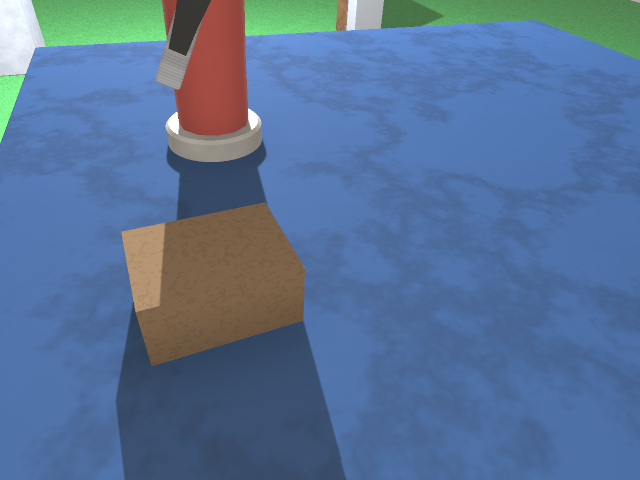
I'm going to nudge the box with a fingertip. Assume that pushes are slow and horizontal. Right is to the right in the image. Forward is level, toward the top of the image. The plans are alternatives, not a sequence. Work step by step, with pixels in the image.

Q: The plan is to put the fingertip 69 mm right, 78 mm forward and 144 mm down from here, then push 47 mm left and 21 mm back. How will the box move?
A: Center of mass: (213, 276)
Path: (339, 255) to (264, 274)
Looking along the push, its line passes 1 mm left of the center of mass.
That leaves almost no lever to turn it.
Answer: It slides along with almost no turn.

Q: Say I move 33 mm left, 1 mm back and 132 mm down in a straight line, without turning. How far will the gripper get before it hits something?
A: Path of the gripper's tip: (170, 75) to (145, 333)
Height above the table: 157 mm to 25 mm
After 117 mm, a finger hits the box at (155, 306).
Answer: About 117 mm
